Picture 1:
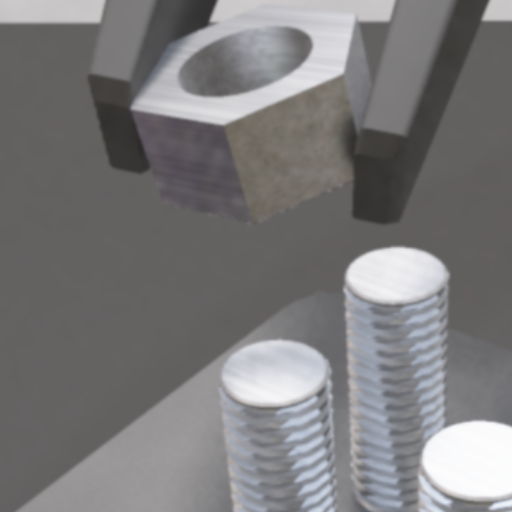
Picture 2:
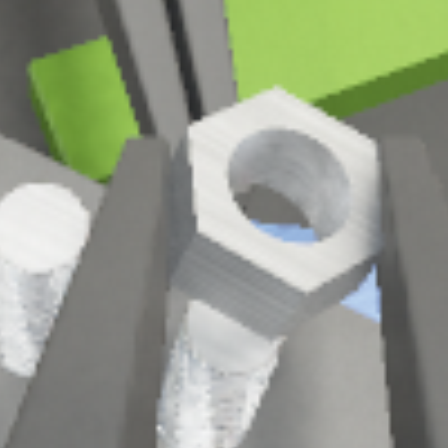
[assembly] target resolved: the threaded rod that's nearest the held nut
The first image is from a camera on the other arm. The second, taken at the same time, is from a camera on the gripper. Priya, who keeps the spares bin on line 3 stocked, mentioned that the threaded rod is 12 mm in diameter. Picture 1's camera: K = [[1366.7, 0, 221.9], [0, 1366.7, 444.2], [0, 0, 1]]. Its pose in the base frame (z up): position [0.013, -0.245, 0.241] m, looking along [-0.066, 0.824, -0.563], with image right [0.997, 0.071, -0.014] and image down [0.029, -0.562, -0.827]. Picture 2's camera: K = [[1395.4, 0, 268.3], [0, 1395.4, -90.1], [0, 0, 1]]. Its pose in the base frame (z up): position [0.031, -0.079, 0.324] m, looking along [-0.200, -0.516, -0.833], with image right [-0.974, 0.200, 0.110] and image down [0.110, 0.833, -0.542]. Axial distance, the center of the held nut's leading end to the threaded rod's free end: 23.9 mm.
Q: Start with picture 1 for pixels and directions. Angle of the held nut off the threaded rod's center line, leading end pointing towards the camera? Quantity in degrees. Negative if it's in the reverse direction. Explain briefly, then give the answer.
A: Leading end at (271, 159)
10 mm back along its center line: (244, 62)
If it were straight, that would be at (264, 57)
The difference has a component of 1.2 px towards the camera
At about 4.67 px/mm, that's 1.2 / 4.67 = 0.3 mm
Its back end leans asin(0.3 / 10) = 2° that way, so its leading end points away from the camera
=> -2

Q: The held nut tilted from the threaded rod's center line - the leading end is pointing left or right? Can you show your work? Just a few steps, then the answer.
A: Leading end at (271, 159)
10 mm back along its center line: (244, 62)
If it were straight, that would be at (264, 57)
The difference has a component of 19.9 px left
At about 11.23 px/mm, that's 19.9 / 11.23 = 1.8 mm
Its back end leans asin(1.8 / 10) = 10° that way, so its leading end points right
=> right
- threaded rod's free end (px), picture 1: (273, 370)
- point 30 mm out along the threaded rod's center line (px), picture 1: (252, 103)
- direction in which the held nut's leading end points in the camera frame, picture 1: [0.26, 0.73, 0.63]
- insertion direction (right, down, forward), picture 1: [0.09, 0.77, 0.63]
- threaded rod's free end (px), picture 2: (235, 323)
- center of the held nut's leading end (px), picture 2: (257, 237)
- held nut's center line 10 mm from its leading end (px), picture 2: (289, 185)
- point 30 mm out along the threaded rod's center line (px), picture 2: (278, 200)
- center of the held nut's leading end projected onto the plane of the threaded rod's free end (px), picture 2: (224, 332)
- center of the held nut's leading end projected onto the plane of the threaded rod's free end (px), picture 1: (287, 365)
